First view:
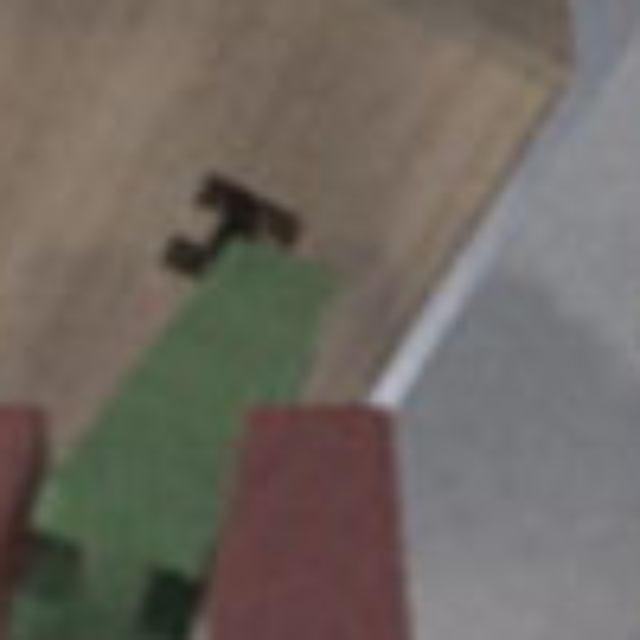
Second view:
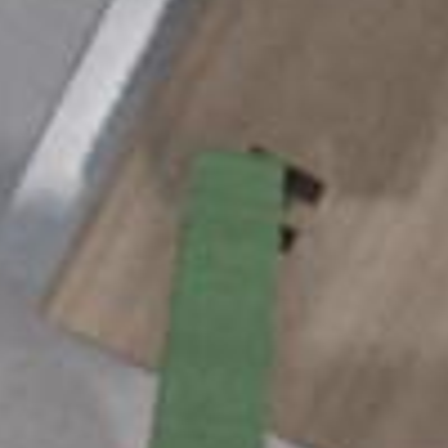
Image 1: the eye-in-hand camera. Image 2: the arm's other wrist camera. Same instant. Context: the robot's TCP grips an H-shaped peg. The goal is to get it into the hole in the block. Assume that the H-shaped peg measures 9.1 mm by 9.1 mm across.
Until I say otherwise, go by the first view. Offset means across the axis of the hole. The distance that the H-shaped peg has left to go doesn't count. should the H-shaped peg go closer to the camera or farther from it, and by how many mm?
closer to the camera, 2.8 mm

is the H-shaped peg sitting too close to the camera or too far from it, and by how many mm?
too far from the camera, 2.8 mm

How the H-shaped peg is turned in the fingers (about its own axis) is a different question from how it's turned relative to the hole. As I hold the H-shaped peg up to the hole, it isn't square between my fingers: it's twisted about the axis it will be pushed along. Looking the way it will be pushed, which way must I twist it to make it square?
Counterclockwise

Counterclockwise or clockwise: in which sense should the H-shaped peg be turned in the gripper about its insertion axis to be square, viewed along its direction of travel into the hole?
Counterclockwise

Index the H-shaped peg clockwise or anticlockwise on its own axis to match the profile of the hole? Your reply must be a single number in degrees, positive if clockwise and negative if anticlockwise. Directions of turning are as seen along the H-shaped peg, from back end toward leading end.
14

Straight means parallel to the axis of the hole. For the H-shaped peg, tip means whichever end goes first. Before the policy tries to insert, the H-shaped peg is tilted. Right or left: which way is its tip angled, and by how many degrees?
Right, 5 degrees

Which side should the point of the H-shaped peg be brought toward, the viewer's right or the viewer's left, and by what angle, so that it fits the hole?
The viewer's left, 5°

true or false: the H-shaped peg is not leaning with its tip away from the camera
false

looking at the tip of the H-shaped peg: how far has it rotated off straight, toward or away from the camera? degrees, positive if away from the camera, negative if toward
+17°

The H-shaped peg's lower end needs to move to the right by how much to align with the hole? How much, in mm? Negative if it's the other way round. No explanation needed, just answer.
-3.9
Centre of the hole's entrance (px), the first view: (235, 244)
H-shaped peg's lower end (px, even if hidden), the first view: (272, 306)
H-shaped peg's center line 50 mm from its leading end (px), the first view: (165, 491)
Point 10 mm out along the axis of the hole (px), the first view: (222, 306)
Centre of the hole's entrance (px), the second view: (268, 201)
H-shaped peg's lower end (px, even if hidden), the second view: (233, 182)
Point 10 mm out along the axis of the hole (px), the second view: (259, 232)
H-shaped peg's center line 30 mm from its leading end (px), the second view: (212, 377)
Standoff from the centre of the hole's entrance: 3.9 mm
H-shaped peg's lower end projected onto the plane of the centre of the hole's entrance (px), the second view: (237, 170)
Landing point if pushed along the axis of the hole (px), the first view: (276, 282)

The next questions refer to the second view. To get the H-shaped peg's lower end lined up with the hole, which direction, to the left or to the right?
Right

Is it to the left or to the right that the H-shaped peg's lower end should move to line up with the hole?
Right
